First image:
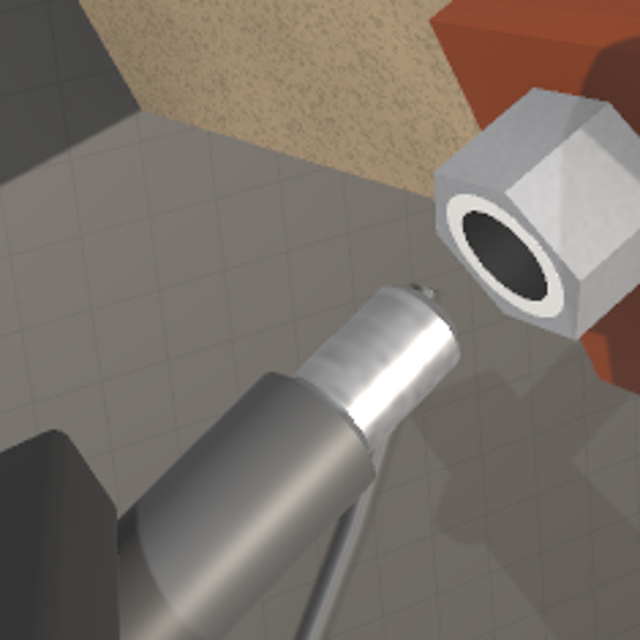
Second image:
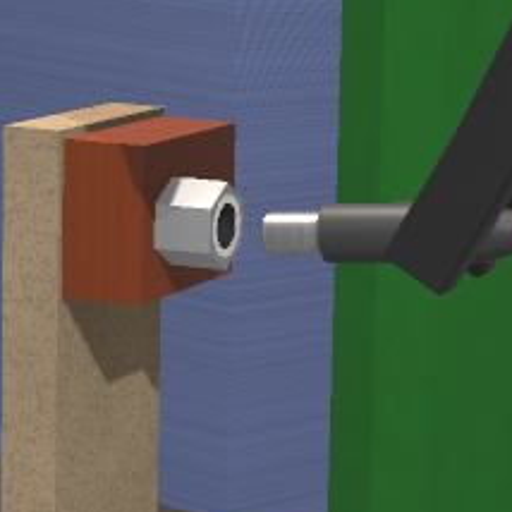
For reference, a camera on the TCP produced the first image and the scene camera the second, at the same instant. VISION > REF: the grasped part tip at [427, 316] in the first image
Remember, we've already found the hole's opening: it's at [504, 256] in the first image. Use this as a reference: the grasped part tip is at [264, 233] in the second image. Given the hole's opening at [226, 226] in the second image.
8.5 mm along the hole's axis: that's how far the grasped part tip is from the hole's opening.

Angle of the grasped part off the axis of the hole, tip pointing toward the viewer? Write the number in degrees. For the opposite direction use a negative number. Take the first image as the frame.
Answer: -3

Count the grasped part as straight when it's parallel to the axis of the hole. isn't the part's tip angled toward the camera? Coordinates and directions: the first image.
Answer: no

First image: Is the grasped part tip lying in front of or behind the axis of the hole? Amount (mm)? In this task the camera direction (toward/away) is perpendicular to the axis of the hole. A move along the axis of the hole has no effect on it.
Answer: behind, 0.6 mm
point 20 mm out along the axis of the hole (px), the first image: [333, 405]
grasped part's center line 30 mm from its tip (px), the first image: [181, 566]
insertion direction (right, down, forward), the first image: [0.76, -0.61, 0.23]
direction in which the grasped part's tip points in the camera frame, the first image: [0.71, -0.64, 0.30]
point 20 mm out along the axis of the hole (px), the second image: [317, 234]
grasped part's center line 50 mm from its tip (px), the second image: [497, 232]
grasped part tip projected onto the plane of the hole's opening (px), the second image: [226, 229]
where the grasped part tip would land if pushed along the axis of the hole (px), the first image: [498, 254]
